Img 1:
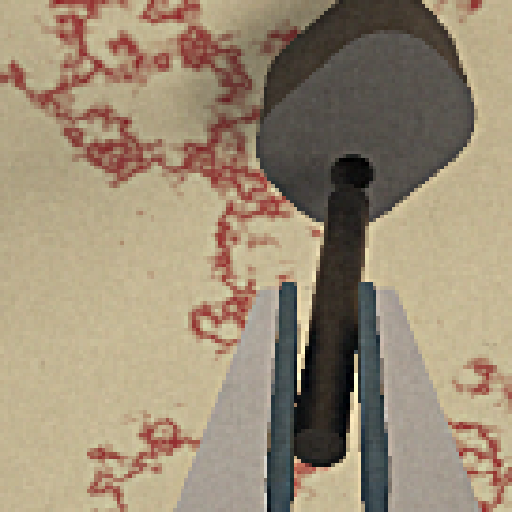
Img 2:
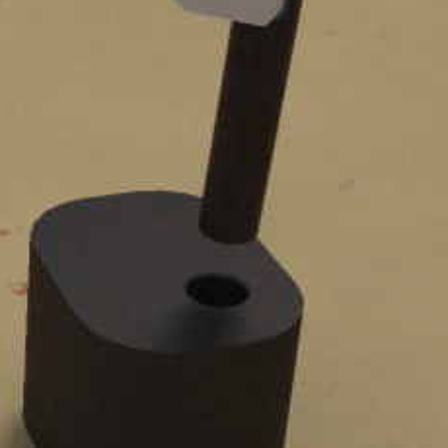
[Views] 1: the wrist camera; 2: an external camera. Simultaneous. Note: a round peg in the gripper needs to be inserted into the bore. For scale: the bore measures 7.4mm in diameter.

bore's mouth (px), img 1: (351, 175)
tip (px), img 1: (348, 204)
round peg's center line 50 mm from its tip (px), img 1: (323, 414)
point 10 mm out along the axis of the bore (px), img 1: (353, 202)
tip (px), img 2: (228, 226)
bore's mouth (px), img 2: (217, 289)
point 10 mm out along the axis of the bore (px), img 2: (225, 219)
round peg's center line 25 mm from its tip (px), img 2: (260, 45)
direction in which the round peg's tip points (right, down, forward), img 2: [-0.03, 0.79, 0.61]
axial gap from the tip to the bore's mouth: 9.5 mm
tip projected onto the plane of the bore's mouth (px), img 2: (220, 293)
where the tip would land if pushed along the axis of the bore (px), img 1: (347, 178)

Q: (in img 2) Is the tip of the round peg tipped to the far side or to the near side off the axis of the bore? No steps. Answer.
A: far side

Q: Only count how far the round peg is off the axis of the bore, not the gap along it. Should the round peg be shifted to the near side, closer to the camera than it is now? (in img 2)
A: No

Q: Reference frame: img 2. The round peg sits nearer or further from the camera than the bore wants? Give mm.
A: Nearer, 0.9 mm.

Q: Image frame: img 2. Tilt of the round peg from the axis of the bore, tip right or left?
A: left

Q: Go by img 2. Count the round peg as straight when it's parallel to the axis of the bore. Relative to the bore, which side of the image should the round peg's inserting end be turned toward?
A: Right
